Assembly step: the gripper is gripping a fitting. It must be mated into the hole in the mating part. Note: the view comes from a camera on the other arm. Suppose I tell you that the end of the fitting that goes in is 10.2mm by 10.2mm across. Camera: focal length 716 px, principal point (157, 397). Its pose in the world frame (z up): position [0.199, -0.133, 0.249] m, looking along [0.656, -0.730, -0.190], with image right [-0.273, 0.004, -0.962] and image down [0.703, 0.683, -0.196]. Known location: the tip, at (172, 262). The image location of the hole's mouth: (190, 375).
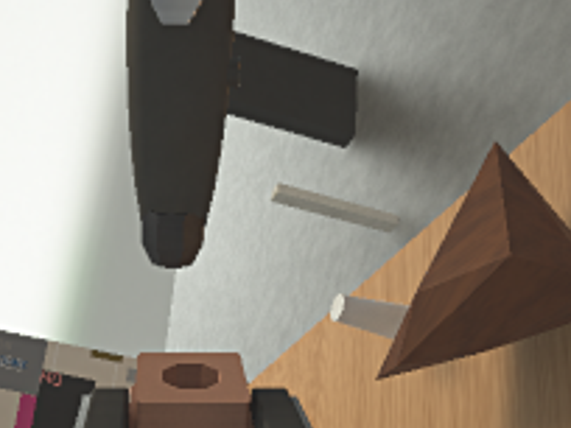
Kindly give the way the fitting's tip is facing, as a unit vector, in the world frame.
[0.93, 0.27, -0.24]

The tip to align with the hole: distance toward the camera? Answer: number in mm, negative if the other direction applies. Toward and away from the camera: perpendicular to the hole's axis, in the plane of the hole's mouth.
-0.7

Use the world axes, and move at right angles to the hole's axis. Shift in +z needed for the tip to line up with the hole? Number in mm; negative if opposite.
-3.6

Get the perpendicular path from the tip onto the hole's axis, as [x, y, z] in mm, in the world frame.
[-0.9, -0.5, -3.6]

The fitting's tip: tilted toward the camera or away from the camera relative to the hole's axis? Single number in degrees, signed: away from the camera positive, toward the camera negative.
-2

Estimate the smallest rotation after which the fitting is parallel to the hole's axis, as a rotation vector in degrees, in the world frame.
[-1, 1, -2]

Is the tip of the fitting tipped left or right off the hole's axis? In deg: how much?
left, 1°

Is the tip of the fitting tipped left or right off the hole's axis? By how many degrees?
left, 1°

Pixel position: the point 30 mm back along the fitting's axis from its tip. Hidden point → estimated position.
(178, 67)

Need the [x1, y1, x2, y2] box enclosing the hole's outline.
[162, 363, 219, 389]

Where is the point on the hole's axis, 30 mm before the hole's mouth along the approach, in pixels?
(195, 214)

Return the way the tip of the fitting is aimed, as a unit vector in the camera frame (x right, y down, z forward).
[-0.02, 0.89, 0.46]

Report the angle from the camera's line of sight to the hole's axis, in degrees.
63°

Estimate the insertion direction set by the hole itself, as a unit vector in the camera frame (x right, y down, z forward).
[0.00, 0.87, 0.49]

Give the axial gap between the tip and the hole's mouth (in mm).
22.0 mm

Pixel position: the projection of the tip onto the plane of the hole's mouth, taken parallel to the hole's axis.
(171, 377)
